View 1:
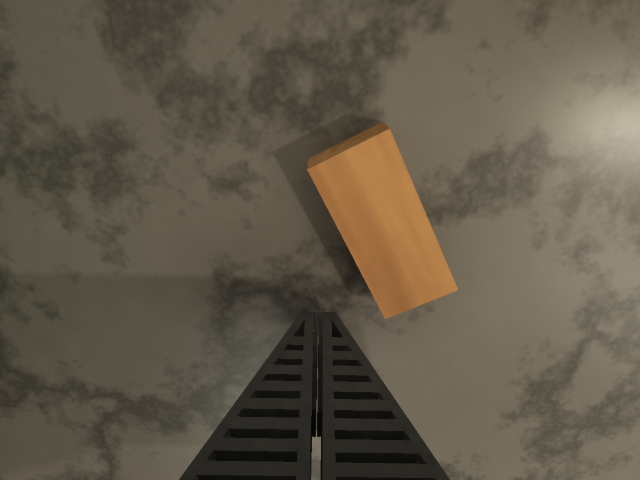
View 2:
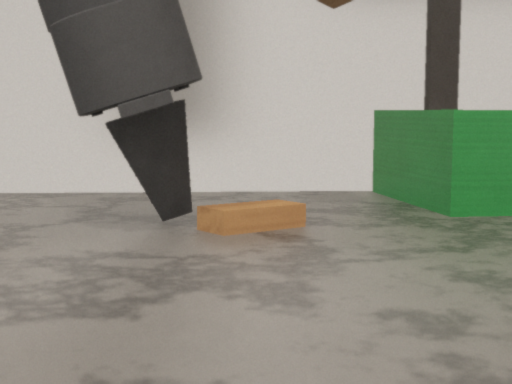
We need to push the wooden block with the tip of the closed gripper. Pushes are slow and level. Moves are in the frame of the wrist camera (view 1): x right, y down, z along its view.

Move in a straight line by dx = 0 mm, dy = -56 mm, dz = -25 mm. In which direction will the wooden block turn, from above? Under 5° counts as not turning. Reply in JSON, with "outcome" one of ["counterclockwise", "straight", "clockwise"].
{"outcome": "clockwise"}
